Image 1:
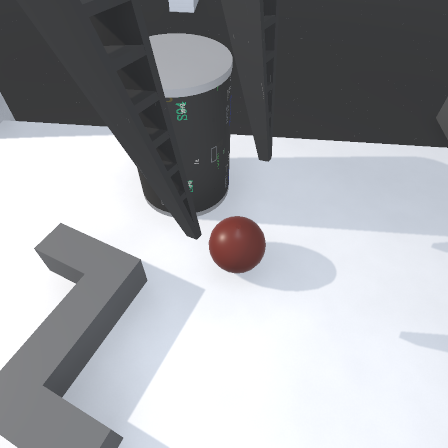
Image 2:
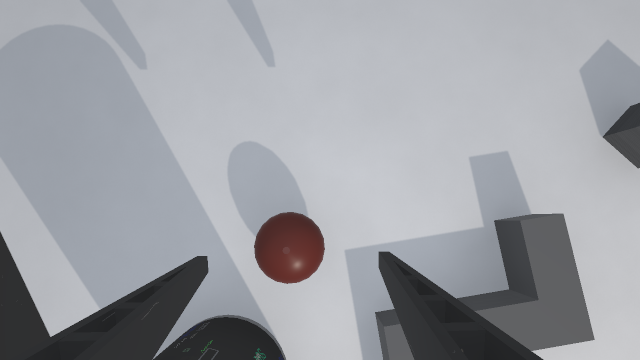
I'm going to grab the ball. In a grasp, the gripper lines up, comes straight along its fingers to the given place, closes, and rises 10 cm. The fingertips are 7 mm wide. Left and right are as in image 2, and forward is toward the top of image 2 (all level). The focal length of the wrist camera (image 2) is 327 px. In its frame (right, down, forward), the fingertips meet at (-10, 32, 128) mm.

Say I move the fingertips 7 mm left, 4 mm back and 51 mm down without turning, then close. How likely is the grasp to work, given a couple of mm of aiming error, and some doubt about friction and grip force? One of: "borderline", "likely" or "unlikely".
likely

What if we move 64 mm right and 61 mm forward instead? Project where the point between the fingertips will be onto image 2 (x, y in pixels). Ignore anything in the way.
(447, 110)

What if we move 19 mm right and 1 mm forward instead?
(341, 259)

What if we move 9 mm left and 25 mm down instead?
(278, 254)

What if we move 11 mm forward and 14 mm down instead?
(296, 231)

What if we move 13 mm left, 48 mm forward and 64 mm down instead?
(280, 167)

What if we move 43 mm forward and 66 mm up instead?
(271, 93)

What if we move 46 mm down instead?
(299, 249)

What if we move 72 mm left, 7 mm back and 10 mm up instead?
(90, 284)
